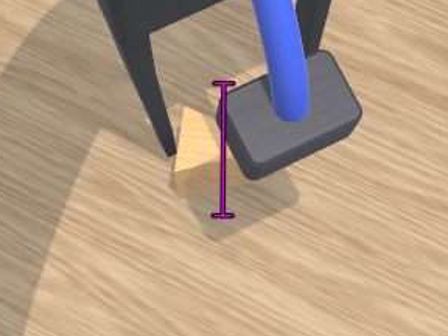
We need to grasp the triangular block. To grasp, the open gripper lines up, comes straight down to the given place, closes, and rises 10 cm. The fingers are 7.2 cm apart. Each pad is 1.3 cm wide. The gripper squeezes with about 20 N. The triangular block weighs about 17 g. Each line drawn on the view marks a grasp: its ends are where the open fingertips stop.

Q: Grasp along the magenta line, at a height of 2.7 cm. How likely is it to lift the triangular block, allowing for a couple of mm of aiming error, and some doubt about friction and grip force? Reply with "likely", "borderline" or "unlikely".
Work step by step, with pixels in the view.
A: Open fingertips: (223, 83) and (222, 215)
Way in: clear.
The fingers overlap it by 0.8 cm from their tips.
Width at the pads: 2.3 cm
Once gripped, the pads press on it about 20° from head-on.
Weight: about 17 g
Center of mass: (212, 156), 0.6 cm horizontally from the middle of where it's gripped
The pads can hold that.
Answer: likely
